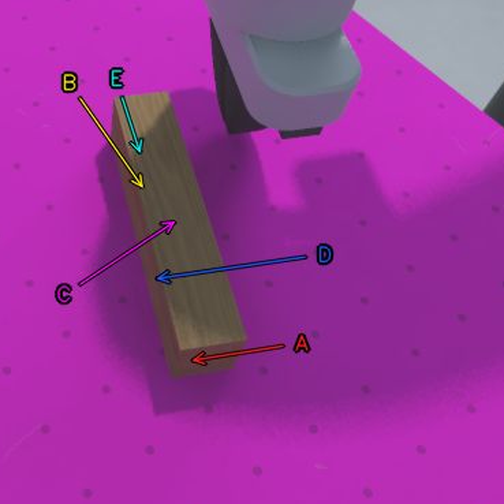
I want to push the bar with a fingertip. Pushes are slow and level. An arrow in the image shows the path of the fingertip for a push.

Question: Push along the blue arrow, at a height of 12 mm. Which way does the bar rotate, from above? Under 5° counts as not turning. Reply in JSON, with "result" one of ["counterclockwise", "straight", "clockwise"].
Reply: {"result": "clockwise"}

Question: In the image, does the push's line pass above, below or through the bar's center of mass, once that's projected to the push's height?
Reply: Below it

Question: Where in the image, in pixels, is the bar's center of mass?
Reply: (169, 224)

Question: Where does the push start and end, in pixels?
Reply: From (305, 257) to (158, 278)
